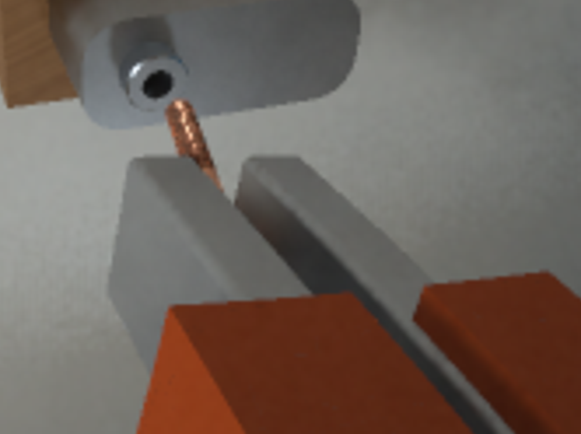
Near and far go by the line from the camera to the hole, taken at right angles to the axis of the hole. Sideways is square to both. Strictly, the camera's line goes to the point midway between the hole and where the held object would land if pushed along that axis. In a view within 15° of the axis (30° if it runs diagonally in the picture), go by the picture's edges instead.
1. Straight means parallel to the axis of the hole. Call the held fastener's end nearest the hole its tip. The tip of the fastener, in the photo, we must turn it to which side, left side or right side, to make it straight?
left
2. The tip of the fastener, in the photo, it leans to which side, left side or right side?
right
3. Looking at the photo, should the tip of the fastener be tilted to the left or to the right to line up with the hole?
To the left.
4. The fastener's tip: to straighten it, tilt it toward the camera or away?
Toward, by 5.1°.
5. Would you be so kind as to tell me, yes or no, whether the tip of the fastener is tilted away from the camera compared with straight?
Yes
